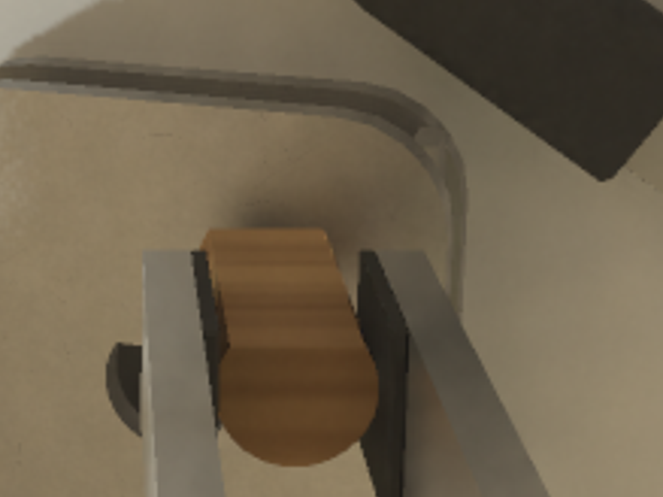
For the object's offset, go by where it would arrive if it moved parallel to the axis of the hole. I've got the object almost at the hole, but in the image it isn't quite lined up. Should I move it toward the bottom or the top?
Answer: bottom
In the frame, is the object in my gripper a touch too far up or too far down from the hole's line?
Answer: up
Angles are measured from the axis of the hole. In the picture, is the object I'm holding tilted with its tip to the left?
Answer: Yes
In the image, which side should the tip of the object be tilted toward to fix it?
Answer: Right
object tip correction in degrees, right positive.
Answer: 19
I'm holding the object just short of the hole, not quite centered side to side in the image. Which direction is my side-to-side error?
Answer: Rightward.
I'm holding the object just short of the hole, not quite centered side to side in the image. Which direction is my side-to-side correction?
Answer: Leftward.
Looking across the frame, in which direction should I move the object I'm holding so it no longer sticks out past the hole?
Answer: To the left.
